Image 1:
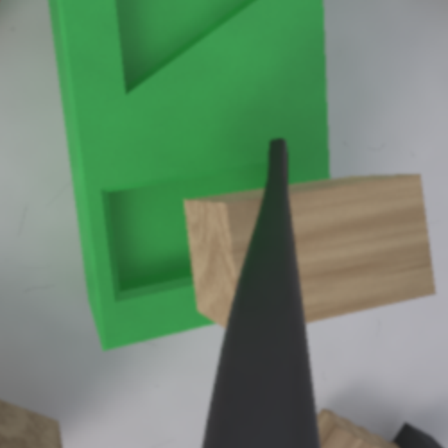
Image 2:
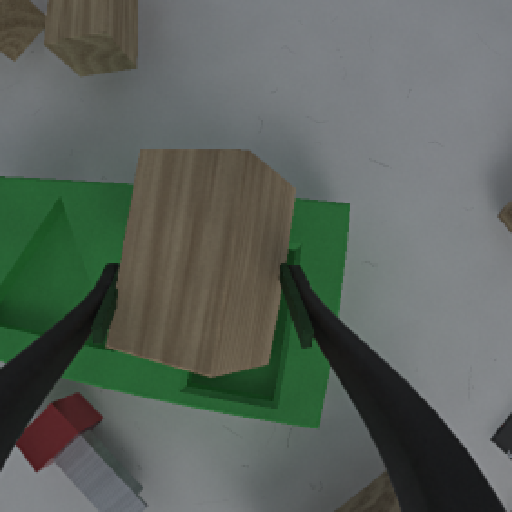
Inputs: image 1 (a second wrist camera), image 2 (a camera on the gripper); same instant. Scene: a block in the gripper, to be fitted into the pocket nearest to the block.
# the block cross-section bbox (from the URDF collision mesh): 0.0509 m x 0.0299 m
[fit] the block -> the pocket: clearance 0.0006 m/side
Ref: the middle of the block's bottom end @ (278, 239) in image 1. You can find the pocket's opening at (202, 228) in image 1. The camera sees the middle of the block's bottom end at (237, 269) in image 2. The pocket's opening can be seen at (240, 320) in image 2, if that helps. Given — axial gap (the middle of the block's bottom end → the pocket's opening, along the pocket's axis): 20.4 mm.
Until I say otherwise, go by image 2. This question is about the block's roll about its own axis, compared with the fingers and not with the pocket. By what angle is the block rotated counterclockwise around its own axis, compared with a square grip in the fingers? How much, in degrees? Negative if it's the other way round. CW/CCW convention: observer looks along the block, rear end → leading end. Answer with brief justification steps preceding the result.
Across its leading end, its midline runs from (222, 351) to (249, 187)
Square in the fingers, that would run from (236, 353) to (236, 188)
So it's rolled about 10° clockwise
=> -10
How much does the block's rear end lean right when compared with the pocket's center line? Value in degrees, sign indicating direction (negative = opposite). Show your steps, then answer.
Leading end at (237, 269)
30 mm back along its center line: (189, 258)
If it were straight, that would be at (220, 263)
The difference has a component of 31.8 px left
At about 4.04 px/mm, that's 31.8 / 4.04 = 7.9 mm
Its rear end leans asin(7.9 / 30) = 15° that way, so its leading end points right
=> -15
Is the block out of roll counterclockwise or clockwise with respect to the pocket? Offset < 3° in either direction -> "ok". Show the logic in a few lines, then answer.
Across its leading end, its midline runs from (222, 351) to (249, 187)
Matched to the pocket, that would run from (225, 352) to (247, 187)
So it's rolled about 2° clockwise
=> ok
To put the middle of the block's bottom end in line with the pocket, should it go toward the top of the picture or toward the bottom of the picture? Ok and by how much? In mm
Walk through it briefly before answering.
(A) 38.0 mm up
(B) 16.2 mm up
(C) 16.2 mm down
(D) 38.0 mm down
Leading end at (237, 269), pocket at (240, 320)
Gap along the axis ≈ 20.4 mm
Pushed straight in, it lands at (245, 272)
Its miss has a component of 48.1 px toward the top of the picture
Scale that way ≈ 2.96 px/mm
Offset = 48.1 / 2.96 = 16.2 mm
=> C
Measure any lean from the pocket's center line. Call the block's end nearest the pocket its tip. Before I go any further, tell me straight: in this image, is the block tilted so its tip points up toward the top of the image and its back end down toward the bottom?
No
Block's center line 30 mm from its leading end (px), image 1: (322, 248)
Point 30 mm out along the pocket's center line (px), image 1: (233, 265)
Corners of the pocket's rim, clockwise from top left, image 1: (108, 193), (280, 165), (285, 259), (121, 294)
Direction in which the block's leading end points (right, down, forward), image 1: [-0.37, 0.06, 0.93]
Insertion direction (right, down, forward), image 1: [-0.38, -0.21, 0.90]
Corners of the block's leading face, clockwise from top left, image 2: (208, 185), (294, 190), (267, 362), (181, 341)
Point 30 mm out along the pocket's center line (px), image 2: (226, 326)
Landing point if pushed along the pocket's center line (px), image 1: (253, 217)
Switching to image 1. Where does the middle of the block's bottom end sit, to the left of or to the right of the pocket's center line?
Right
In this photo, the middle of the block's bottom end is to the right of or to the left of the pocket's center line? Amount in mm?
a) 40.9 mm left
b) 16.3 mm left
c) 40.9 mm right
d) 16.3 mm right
d
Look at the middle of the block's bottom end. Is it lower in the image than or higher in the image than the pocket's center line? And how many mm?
Higher, 1.3 mm
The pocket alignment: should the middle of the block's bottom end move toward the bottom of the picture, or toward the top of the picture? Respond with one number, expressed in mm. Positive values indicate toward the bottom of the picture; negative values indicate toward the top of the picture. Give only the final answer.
1.3
